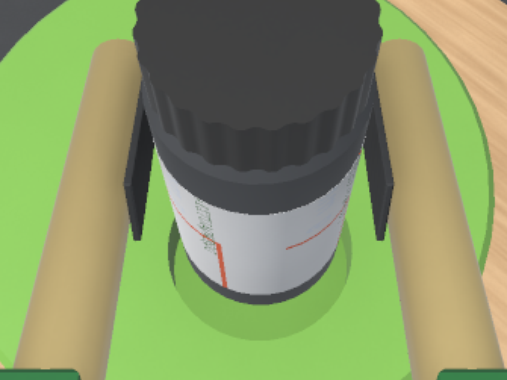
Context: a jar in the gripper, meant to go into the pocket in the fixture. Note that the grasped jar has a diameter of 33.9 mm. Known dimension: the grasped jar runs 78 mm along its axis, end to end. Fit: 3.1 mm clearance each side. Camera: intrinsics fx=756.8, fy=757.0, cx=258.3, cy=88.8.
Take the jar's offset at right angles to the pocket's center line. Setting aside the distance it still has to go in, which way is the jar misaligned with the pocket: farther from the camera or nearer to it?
Farther
